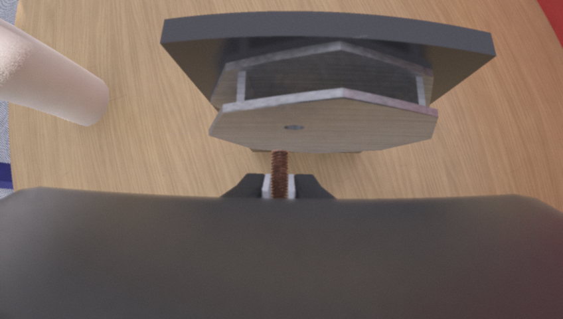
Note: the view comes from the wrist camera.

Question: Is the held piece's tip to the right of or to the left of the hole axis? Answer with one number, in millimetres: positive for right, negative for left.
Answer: -6.0
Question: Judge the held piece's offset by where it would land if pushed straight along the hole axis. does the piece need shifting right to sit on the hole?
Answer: yes
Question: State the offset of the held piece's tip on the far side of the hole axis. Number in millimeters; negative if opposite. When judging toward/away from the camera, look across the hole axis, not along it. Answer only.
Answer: 0.4
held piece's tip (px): (280, 151)
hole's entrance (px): (294, 127)
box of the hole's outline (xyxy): [283, 125, 304, 129]
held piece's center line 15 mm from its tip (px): (279, 185)
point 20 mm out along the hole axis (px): (293, 172)
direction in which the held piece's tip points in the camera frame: [0.02, -0.98, 0.18]
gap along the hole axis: 10.6 mm
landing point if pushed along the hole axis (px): (280, 127)
